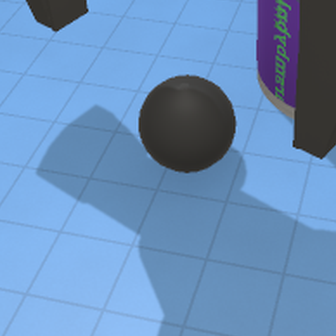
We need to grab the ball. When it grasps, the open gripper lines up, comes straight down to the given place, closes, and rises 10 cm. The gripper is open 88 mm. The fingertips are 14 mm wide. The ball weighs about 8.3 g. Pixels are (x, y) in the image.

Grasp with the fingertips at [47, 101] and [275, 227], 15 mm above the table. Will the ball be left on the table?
Yes
